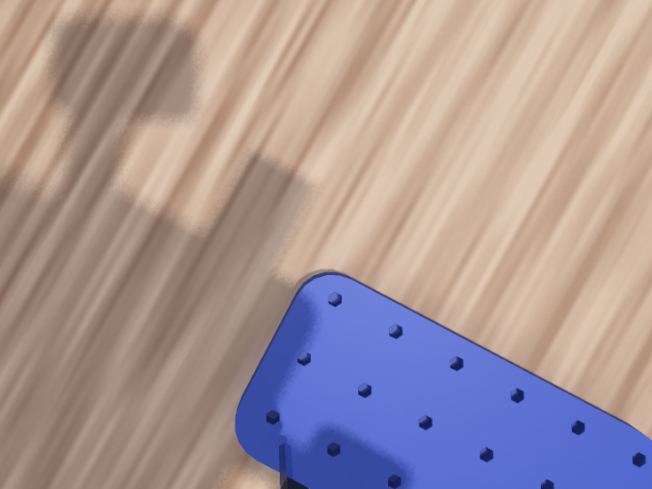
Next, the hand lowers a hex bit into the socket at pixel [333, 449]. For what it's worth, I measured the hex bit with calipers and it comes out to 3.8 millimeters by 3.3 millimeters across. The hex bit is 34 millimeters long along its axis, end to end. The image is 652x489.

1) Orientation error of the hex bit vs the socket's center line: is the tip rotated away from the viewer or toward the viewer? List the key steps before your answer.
Tip at (284, 449)
10 mm back along its center line: (285, 466)
If it were straight, that would be at (284, 464)
The difference has a component of 2.6 px away from the viewer
At about 3.88 px/mm, that's 2.6 / 3.88 = 0.7 mm
Its back end leans asin(0.7 / 10) = 4° that way, so its tip points toward the viewer
Answer: Toward

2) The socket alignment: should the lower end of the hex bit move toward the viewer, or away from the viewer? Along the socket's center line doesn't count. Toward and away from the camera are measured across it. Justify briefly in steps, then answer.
Tip at (284, 449), socket at (333, 449)
Gap along the axis ≈ 4.6 mm
Pushed straight in, it lands at (284, 442)
Its miss has a component of 11.5 px toward the viewer
Scale that way ≈ 3.58 px/mm
Offset = 11.5 / 3.58 = 3.2 mm
Answer: Away

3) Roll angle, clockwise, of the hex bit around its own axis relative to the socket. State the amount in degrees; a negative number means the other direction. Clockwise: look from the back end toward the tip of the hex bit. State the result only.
0
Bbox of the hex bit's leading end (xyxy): [278, 442, 290, 455]
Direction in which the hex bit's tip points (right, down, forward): [-0.03, -0.06, 1.00]
